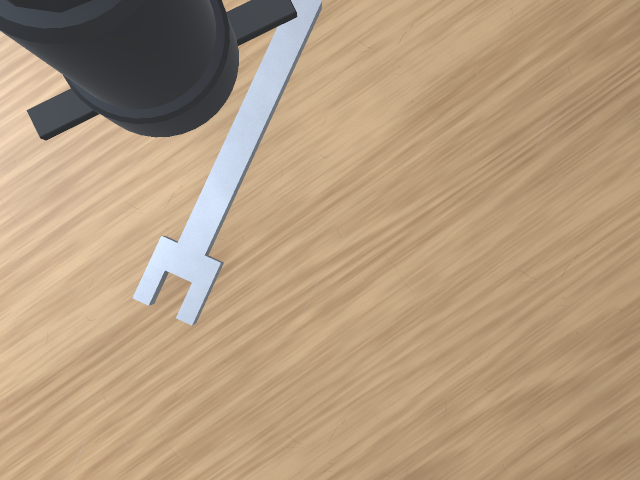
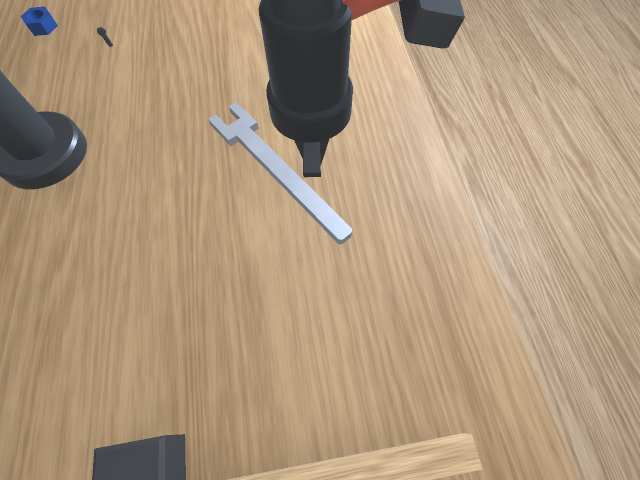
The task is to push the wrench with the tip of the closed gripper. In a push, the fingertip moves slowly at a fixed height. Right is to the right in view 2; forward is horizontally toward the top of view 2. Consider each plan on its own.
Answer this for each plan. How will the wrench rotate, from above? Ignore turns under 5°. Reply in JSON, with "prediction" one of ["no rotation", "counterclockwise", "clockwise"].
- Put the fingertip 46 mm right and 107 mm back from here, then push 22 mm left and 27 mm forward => {"prediction": "no rotation"}
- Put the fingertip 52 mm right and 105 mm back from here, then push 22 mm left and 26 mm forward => {"prediction": "no rotation"}
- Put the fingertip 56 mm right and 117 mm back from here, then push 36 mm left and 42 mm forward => {"prediction": "no rotation"}
